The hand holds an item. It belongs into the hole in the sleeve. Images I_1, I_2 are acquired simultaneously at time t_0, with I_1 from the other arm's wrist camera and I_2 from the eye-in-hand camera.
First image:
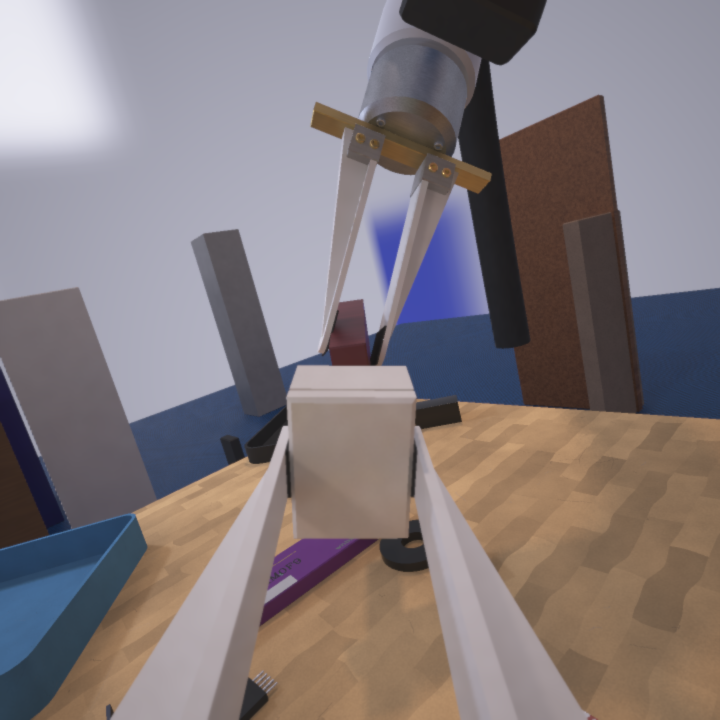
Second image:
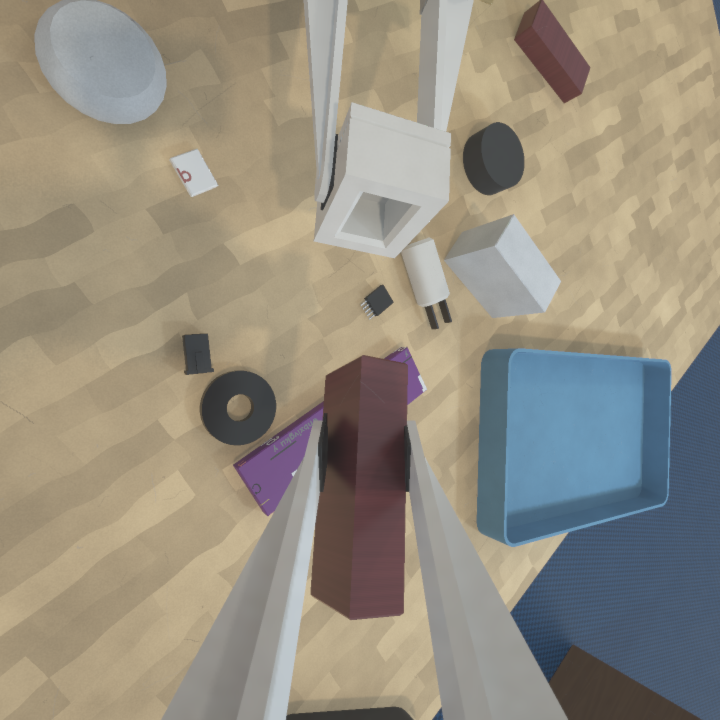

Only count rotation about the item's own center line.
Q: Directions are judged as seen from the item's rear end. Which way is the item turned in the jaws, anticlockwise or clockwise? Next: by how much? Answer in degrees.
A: clockwise, 27°
